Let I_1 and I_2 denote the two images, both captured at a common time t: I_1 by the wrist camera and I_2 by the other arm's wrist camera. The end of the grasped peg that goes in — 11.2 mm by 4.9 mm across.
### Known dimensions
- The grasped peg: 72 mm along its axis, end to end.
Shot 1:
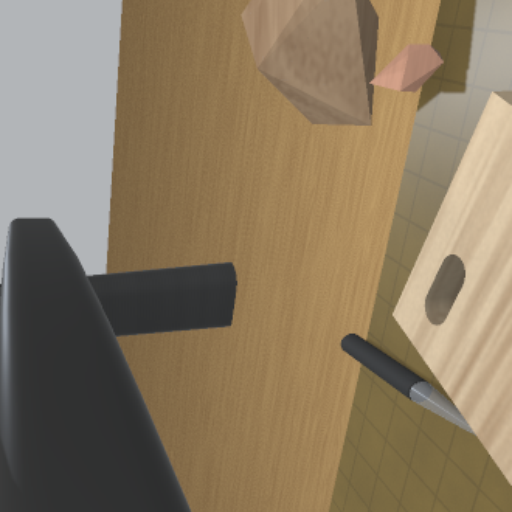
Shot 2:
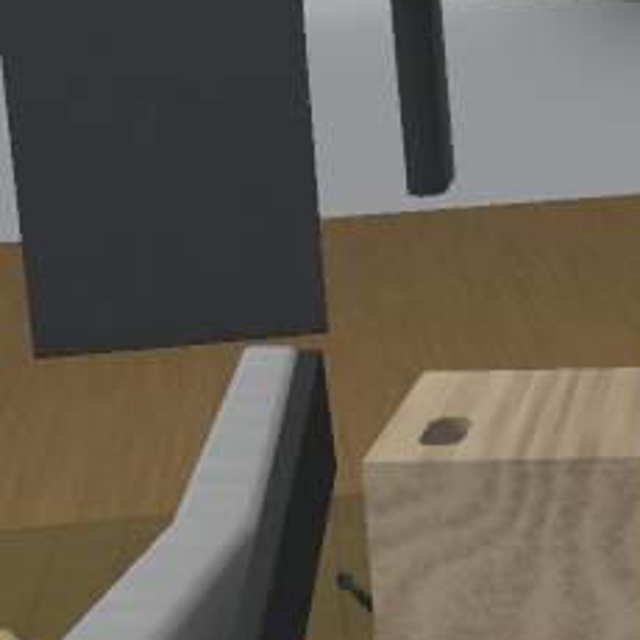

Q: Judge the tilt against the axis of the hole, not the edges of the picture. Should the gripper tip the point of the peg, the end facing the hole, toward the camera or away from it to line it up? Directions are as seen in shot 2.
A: Toward the camera
